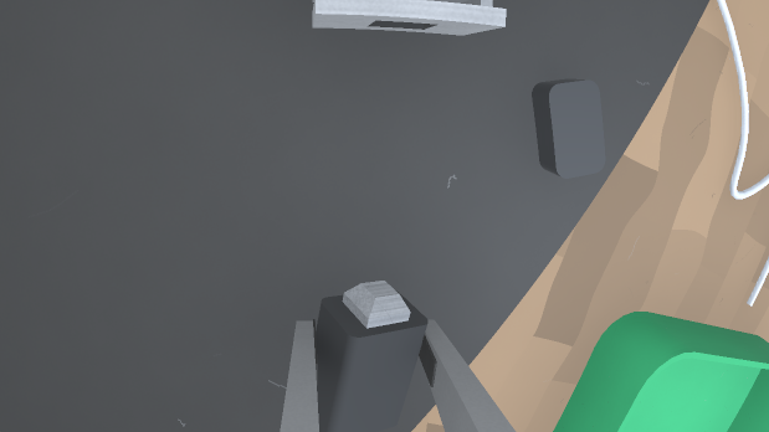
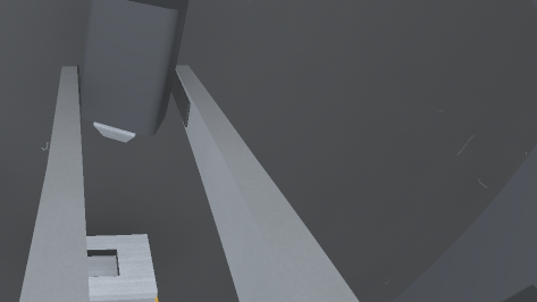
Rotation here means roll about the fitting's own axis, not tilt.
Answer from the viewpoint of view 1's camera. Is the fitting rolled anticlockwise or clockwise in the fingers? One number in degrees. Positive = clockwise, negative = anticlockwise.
-24
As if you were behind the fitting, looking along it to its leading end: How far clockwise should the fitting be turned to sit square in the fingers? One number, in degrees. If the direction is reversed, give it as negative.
-24
